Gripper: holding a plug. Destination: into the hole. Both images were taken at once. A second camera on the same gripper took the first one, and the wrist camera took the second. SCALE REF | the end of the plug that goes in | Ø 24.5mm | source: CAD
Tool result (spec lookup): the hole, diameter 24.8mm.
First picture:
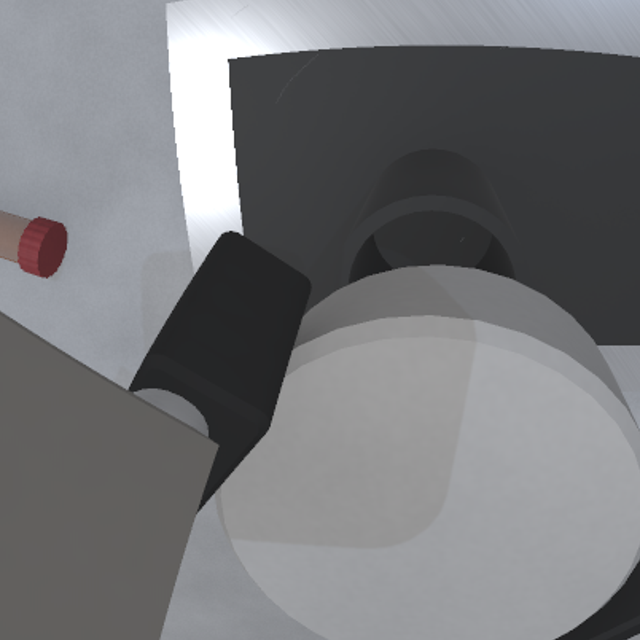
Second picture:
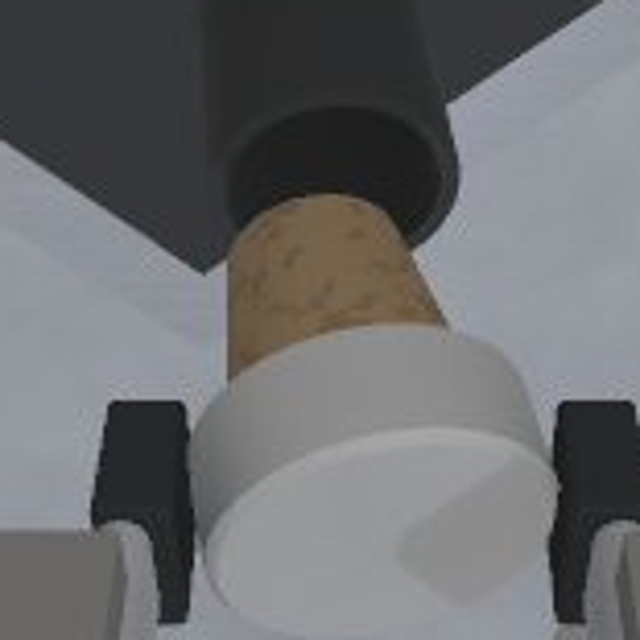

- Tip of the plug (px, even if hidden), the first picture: [448, 342]
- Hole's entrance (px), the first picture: [432, 292]
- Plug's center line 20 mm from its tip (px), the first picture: [441, 419]
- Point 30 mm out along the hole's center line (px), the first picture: [431, 403]
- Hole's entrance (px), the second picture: [333, 189]
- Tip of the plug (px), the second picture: [313, 257]
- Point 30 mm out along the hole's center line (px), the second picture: [363, 392]
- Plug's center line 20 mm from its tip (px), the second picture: [349, 400]
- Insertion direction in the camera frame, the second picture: [-0.12, -0.80, 0.59]
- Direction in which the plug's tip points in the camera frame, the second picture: [-0.20, -0.80, 0.57]
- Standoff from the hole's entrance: 11.2 mm
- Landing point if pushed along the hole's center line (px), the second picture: [305, 187]
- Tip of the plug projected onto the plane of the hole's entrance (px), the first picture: [446, 308]
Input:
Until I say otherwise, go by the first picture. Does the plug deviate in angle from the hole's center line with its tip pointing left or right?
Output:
Right
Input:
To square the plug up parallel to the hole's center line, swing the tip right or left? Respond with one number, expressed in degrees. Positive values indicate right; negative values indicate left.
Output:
-3
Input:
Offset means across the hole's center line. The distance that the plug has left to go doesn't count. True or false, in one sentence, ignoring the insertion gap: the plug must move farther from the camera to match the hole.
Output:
False, it must not move farther from the camera.
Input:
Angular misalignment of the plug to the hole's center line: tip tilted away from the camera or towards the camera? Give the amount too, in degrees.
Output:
4° away
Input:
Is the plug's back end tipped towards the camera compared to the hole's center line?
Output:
Yes
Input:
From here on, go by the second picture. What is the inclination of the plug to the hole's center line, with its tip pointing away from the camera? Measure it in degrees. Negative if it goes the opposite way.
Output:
-1
